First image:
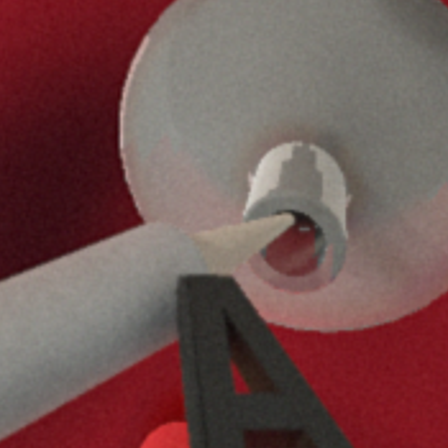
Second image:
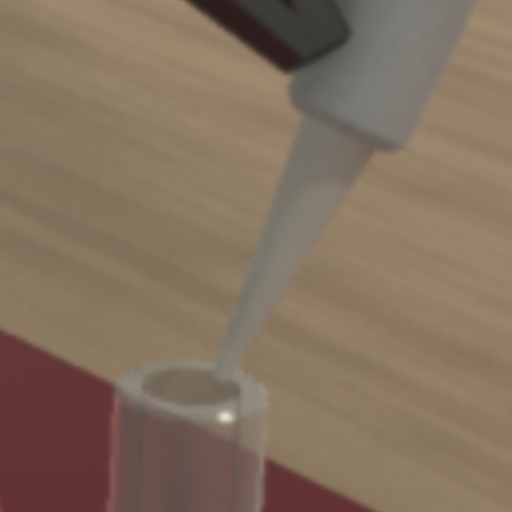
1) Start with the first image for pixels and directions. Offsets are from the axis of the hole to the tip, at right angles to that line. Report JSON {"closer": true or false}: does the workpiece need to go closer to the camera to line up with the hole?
{"closer": false}
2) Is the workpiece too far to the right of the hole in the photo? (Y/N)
N
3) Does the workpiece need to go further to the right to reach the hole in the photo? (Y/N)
Y
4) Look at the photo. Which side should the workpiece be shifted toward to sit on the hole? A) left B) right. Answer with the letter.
B
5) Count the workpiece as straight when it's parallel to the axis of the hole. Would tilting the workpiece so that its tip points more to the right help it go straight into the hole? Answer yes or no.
no
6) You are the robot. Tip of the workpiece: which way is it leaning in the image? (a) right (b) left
a
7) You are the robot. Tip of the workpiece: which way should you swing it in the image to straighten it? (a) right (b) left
b
